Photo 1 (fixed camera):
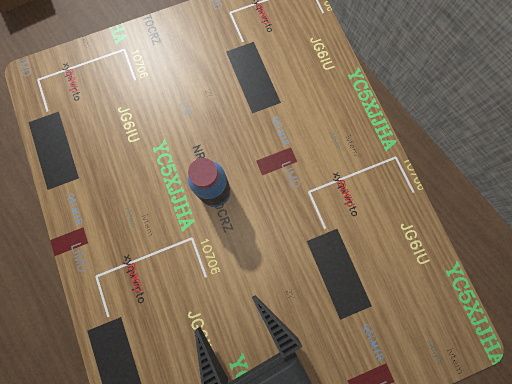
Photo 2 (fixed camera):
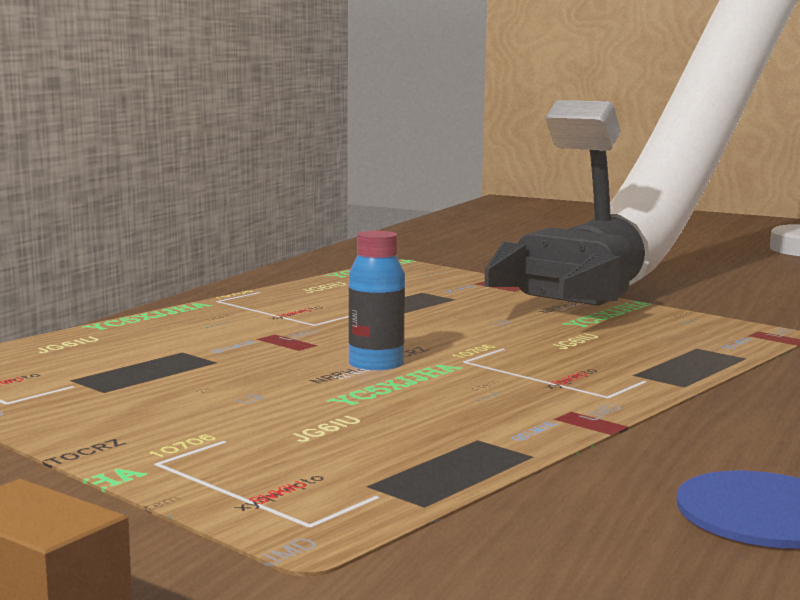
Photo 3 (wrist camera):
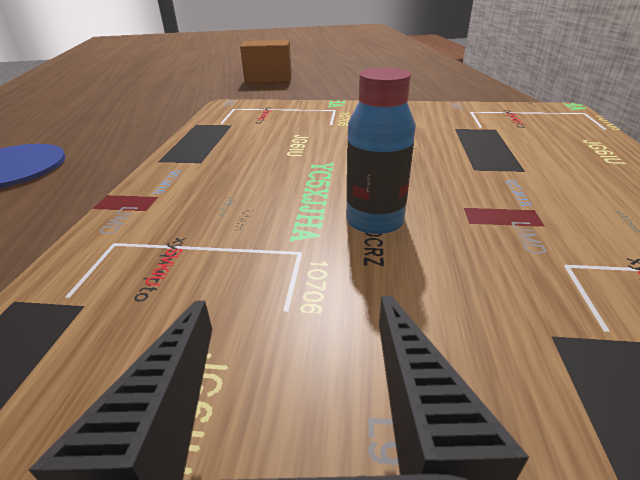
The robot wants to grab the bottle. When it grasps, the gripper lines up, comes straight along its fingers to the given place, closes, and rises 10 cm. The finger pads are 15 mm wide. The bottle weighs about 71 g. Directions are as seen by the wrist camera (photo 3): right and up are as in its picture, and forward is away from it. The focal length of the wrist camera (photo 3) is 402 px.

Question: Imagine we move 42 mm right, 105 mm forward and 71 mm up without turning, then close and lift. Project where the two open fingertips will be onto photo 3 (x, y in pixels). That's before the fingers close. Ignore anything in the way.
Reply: [322, 169] and [421, 166]

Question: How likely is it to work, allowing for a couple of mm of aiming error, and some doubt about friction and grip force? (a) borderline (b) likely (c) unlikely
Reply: b

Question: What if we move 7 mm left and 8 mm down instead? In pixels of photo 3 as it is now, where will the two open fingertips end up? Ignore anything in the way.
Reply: [190, 337] and [360, 333]

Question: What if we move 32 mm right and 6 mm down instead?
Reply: [297, 330] and [468, 326]

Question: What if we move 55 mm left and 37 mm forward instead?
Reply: [111, 299] and [247, 296]

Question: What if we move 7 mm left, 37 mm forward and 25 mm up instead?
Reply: [216, 245] and [353, 242]

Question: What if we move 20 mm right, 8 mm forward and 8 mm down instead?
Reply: [266, 331] and [428, 327]

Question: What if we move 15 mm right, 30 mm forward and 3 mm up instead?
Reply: [262, 296] and [404, 292]

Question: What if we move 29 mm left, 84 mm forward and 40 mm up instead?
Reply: [197, 217] and [306, 215]
